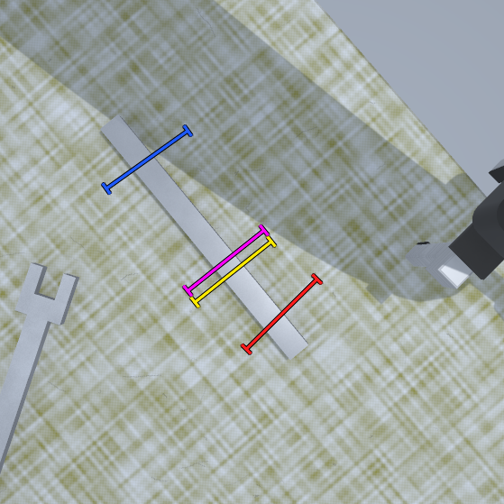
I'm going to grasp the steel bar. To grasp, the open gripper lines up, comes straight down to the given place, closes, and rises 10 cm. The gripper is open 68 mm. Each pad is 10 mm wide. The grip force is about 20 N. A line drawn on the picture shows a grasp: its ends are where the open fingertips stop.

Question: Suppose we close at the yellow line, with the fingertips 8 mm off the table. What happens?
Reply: It's held firmly, and lifts cleanly.
